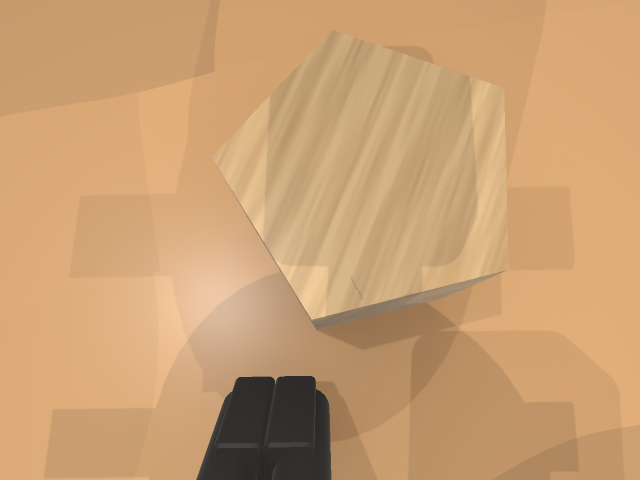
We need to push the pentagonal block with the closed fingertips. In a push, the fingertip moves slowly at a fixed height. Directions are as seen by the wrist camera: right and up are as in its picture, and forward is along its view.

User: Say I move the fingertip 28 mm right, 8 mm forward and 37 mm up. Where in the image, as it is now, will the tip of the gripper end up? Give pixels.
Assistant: [409, 248]

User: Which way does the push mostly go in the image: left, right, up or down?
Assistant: up

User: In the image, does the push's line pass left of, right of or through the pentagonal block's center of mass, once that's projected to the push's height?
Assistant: Right of it

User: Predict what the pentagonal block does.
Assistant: It slides, and turns counterclockwise by about 25° (seen from above).

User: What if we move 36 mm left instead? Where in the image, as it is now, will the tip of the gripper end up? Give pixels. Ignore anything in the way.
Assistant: [100, 431]
